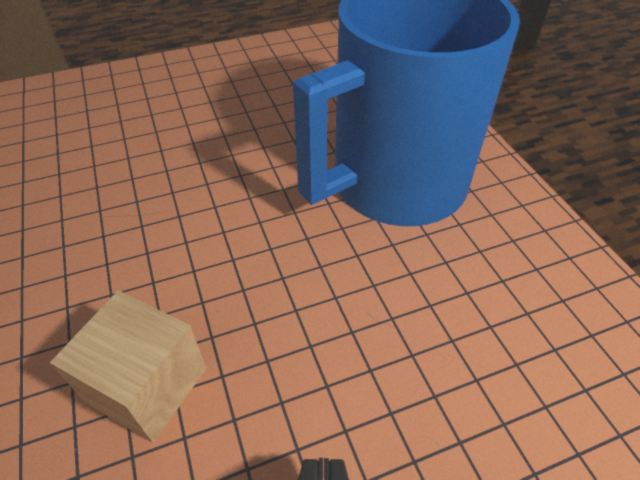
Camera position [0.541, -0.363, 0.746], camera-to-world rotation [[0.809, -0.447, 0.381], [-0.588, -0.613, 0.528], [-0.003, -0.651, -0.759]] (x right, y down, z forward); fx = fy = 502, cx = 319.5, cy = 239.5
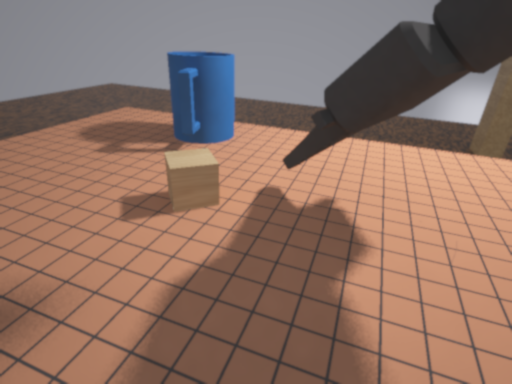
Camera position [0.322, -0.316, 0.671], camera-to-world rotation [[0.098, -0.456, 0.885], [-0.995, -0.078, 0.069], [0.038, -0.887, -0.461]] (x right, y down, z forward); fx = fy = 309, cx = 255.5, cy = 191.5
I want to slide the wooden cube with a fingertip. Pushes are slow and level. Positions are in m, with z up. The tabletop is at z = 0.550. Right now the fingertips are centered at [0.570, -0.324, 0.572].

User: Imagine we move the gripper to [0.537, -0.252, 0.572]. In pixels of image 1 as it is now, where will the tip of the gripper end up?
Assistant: [139, 363]

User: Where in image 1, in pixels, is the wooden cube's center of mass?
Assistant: [135, 365]

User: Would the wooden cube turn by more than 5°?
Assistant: No.

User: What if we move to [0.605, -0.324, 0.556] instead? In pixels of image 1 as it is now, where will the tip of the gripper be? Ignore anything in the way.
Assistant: [397, 428]
